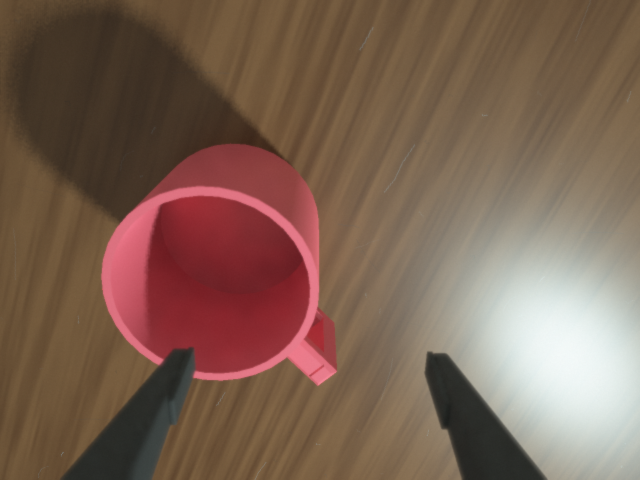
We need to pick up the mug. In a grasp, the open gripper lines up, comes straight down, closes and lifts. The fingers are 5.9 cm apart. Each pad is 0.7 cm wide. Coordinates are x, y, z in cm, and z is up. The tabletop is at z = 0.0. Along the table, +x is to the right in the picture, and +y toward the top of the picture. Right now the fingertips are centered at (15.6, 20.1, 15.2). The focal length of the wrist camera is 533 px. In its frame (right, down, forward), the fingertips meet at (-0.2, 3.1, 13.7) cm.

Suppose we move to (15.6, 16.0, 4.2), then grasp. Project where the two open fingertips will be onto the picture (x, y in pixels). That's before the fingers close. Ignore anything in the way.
(250, 296) and (374, 299)

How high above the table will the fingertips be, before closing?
4.2 cm

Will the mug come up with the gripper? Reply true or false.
true

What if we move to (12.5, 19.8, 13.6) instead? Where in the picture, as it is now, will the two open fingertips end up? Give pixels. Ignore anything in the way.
(101, 334) and (307, 338)

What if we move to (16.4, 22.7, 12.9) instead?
(231, 230) and (443, 235)

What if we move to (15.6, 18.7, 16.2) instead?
(191, 428) and (429, 432)

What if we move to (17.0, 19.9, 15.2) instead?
(249, 363) and (478, 367)
